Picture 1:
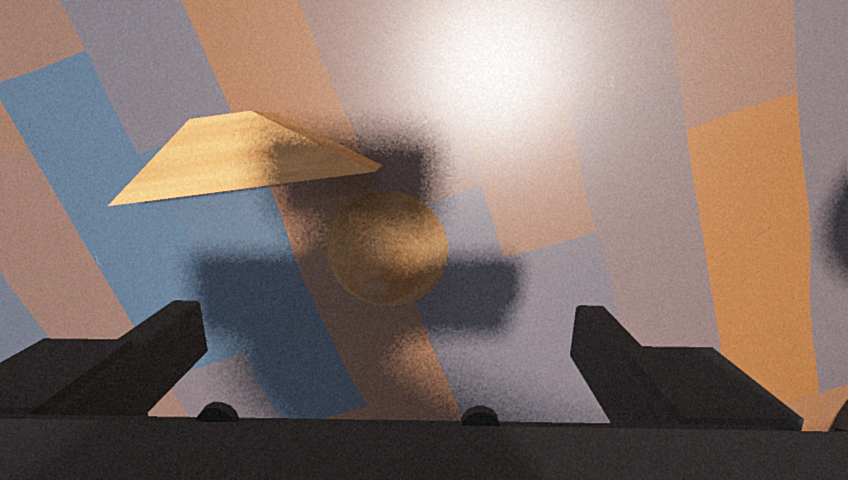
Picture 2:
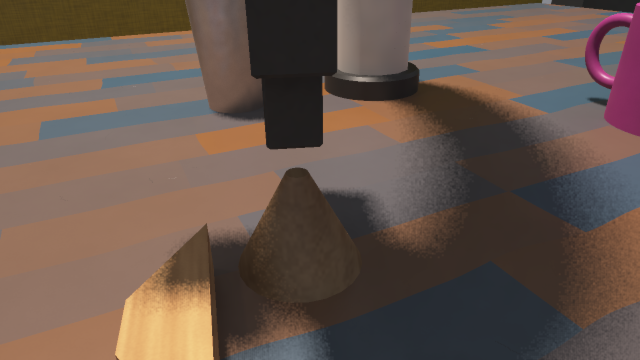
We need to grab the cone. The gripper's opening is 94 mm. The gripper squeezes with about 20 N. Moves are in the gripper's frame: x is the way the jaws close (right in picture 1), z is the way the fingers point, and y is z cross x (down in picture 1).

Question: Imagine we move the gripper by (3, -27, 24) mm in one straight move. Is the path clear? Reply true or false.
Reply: true
